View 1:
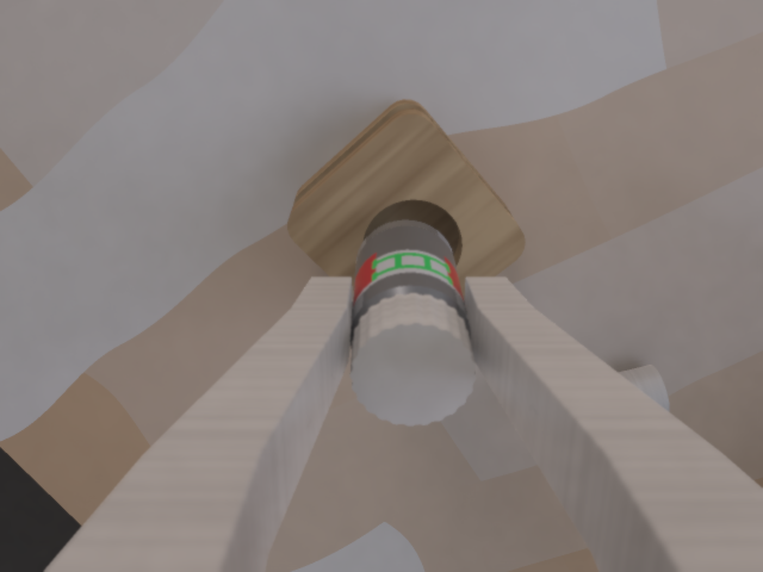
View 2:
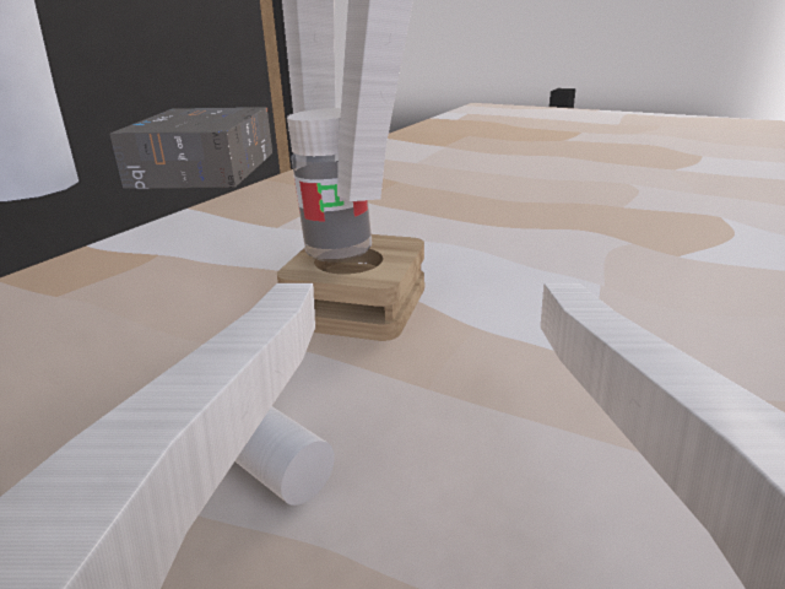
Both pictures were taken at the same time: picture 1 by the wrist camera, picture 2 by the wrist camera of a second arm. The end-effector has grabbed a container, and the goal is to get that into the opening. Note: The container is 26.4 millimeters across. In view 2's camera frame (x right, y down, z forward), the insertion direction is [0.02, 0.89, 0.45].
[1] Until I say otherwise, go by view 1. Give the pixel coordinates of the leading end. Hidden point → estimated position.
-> (404, 262)
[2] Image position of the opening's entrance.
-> (412, 247)
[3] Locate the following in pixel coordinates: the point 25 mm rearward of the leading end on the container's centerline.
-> (408, 308)
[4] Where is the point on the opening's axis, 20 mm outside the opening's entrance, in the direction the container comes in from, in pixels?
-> (417, 278)
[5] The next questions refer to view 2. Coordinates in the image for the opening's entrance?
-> (348, 259)
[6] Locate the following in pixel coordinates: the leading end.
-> (339, 250)
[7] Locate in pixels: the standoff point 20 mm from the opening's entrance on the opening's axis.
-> (345, 211)
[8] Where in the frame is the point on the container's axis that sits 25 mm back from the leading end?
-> (331, 189)
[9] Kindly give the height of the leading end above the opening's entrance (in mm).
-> 4
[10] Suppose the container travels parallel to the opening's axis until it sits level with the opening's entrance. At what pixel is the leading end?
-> (339, 259)
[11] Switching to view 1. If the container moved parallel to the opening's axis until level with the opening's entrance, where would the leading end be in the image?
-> (403, 256)
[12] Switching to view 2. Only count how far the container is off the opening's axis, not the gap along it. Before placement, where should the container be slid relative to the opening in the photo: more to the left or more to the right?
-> It should be slid more to the right.
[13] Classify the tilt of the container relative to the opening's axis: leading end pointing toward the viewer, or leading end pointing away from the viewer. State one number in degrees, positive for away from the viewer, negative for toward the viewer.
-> 0
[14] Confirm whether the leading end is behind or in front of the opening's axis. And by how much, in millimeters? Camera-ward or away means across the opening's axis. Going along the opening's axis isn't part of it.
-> 1 mm behind
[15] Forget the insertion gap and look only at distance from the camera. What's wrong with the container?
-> Too far from the camera.
